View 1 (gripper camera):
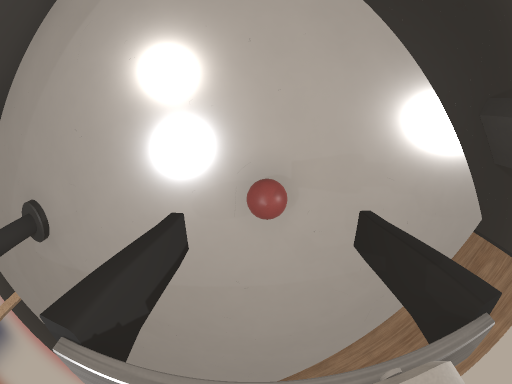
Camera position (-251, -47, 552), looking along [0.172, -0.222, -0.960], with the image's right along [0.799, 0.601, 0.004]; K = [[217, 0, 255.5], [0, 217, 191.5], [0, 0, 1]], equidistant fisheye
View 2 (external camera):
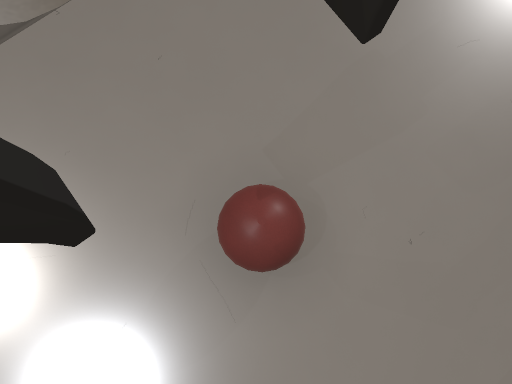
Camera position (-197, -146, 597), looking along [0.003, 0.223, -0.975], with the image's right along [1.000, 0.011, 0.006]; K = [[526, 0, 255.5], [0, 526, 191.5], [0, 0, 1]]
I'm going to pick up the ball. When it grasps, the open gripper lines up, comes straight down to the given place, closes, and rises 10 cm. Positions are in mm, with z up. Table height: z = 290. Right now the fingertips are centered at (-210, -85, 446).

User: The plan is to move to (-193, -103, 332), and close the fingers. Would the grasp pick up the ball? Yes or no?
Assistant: No
